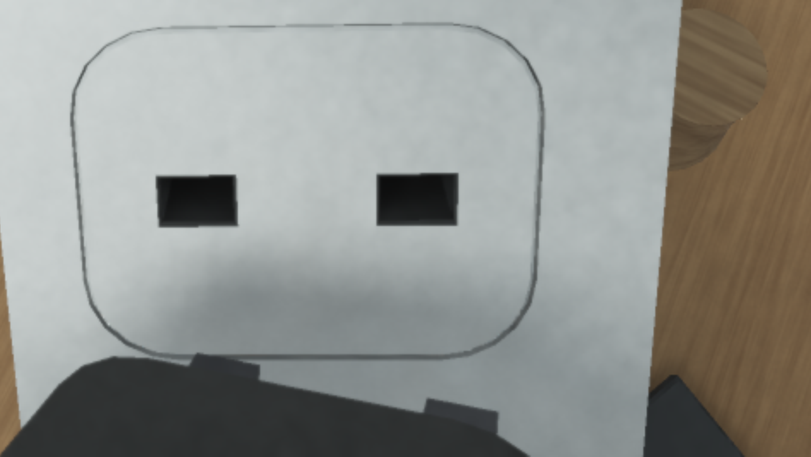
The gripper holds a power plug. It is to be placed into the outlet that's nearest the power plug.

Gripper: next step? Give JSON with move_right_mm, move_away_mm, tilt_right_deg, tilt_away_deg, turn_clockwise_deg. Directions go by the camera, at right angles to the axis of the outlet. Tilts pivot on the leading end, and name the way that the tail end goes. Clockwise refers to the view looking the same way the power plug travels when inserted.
{"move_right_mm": -2.6, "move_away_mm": -13.6, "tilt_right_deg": 15, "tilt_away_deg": 5, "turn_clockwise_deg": -2}
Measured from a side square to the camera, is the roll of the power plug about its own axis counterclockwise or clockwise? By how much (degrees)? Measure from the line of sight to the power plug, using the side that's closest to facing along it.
counterclockwise, 17°
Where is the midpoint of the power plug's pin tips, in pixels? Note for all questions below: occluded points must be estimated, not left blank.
(342, 397)
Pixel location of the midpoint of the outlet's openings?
(306, 200)
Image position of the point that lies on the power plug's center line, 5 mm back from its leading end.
(329, 429)
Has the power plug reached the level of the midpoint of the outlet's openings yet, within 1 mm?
no
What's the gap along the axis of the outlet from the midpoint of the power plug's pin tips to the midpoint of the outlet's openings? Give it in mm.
12 mm
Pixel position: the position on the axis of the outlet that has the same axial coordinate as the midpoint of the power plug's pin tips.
(308, 268)
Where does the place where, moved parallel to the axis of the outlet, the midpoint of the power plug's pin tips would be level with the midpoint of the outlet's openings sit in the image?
(337, 317)
